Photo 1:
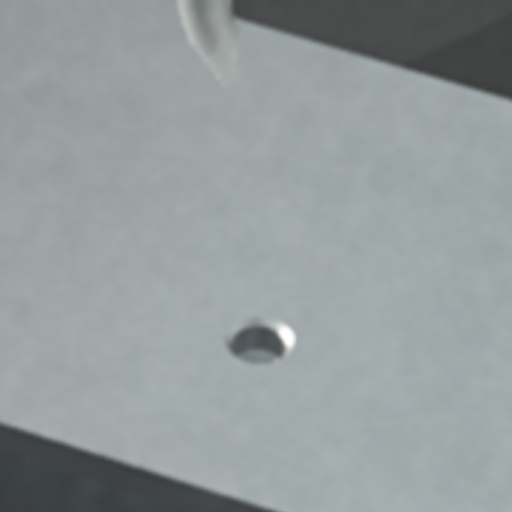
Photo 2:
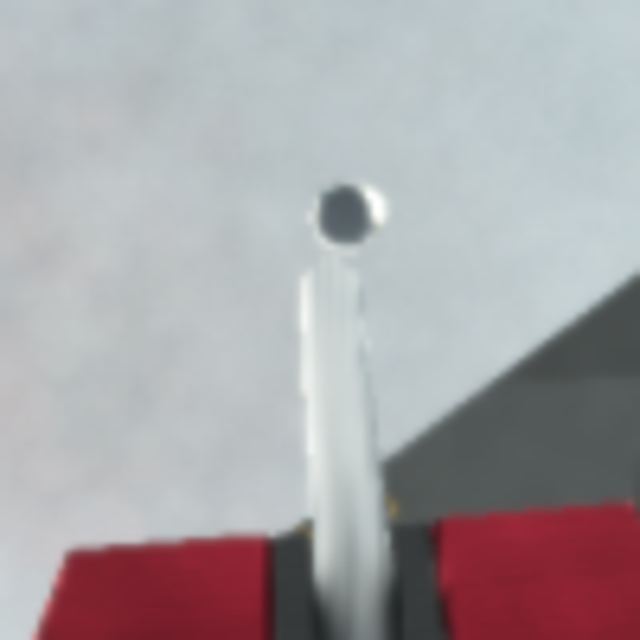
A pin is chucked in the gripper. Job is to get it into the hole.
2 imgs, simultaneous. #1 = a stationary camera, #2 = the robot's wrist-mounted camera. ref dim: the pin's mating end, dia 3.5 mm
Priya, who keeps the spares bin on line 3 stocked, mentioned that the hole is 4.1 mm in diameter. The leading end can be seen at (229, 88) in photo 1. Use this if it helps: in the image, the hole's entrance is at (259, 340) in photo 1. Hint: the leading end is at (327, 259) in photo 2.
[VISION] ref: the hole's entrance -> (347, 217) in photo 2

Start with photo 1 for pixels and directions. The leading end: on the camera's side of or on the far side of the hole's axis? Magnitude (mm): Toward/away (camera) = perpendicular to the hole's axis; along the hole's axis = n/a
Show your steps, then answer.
Leading end at (229, 88), hole at (259, 340)
Gap along the axis ≈ 20.5 mm
Pushed straight in, it lands at (222, 304)
Its miss has a component of 34.6 px away from the camera
Scale that way ≈ 9.4 px/mm
Offset = 34.6 / 9.4 = 3.7 mm
=> far side, 3.7 mm
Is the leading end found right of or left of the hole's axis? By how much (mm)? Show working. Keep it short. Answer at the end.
Leading end at (229, 88), hole at (259, 340)
Gap along the axis ≈ 20.5 mm
Pushed straight in, it lands at (222, 304)
Its miss has a component of 38.2 px left
Scale that way ≈ 13.62 px/mm
Offset = 38.2 / 13.62 = 2.8 mm
=> left, 2.8 mm
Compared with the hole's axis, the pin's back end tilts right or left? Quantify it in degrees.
left, 14°
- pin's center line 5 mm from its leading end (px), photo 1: (213, 33)
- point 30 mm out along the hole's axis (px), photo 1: (273, 15)
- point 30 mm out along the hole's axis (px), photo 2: (434, 273)
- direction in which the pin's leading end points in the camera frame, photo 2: [-0.04, -0.53, 0.85]
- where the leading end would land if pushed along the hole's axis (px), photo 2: (281, 222)
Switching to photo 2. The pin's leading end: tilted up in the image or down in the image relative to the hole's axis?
up
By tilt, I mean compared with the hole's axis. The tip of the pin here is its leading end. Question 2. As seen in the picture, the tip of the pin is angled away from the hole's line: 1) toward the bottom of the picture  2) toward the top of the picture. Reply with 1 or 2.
2
